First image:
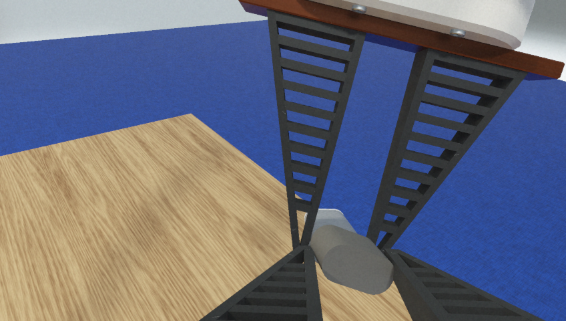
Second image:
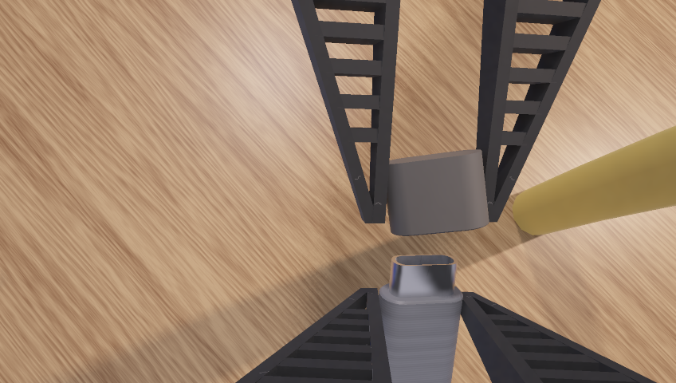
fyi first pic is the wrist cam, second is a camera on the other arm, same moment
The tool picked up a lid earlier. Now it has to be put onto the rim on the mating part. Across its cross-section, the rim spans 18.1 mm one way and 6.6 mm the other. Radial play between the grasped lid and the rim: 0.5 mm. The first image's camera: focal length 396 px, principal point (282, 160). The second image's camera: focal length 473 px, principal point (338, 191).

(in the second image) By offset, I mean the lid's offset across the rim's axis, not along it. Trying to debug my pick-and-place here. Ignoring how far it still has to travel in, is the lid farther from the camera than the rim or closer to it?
Closer
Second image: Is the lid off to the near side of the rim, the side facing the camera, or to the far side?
near
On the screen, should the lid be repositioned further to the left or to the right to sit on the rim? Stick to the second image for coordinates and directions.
It should be repositioned further to the left.
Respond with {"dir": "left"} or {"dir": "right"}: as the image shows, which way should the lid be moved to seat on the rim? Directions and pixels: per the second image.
{"dir": "left"}
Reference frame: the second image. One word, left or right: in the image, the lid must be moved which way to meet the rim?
left
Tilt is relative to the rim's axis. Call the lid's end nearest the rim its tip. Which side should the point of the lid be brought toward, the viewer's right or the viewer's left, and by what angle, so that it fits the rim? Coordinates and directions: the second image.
The viewer's left, 13°
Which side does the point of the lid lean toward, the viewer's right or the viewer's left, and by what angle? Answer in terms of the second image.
The viewer's right, 13°
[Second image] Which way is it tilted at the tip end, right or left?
right
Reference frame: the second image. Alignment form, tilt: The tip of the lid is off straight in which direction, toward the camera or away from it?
The tip is off straight by 5° toward the camera.
